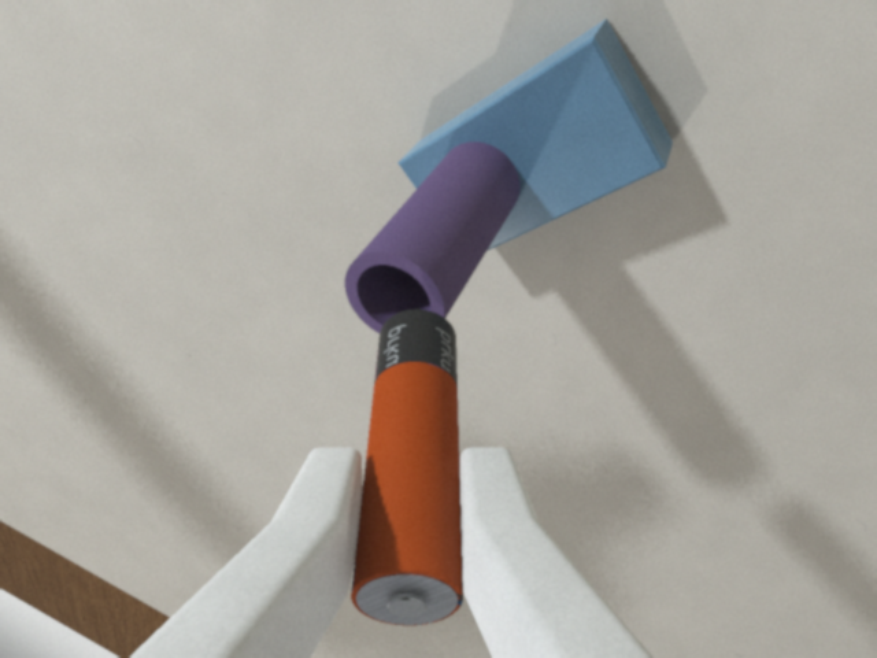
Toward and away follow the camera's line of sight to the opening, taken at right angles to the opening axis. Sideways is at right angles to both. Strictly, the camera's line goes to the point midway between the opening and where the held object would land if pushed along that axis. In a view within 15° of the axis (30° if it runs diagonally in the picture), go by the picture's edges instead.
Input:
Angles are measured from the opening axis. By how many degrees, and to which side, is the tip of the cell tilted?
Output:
19° to the left
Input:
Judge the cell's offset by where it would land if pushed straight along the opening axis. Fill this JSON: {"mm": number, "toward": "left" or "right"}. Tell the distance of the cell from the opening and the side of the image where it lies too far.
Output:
{"mm": 10.4, "toward": "right"}
